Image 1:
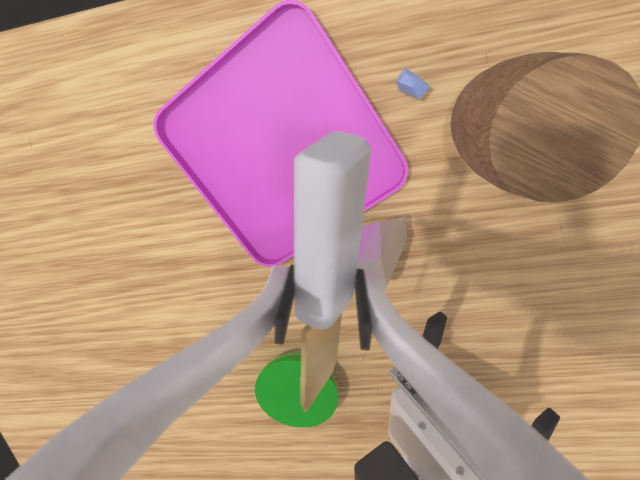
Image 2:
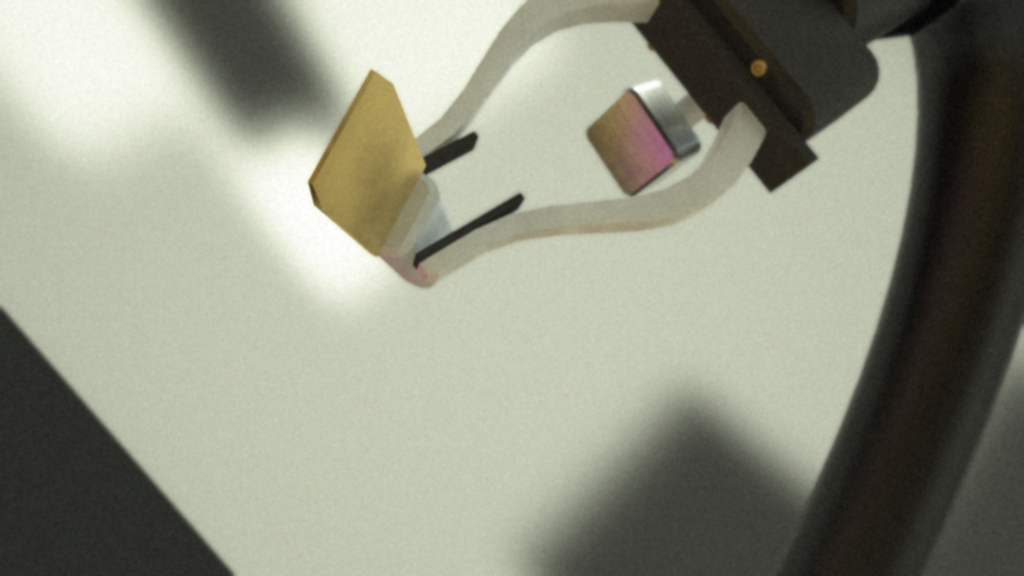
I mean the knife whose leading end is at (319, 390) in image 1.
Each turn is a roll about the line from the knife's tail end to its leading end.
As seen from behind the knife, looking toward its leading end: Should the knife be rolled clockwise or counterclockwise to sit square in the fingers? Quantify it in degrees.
counterclockwise, 28°
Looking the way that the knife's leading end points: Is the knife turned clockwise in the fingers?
yes
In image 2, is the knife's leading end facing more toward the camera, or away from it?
toward
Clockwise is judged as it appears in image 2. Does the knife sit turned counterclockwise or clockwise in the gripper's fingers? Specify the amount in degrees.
counterclockwise, 28°
